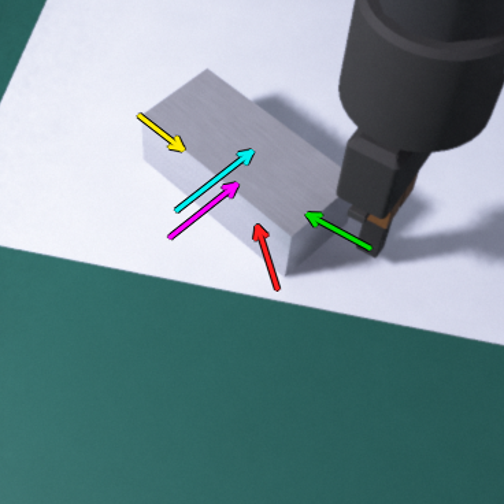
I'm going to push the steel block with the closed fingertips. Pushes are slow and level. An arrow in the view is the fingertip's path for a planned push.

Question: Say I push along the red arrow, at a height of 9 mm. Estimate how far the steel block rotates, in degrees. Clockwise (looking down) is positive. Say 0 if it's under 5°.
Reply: -15
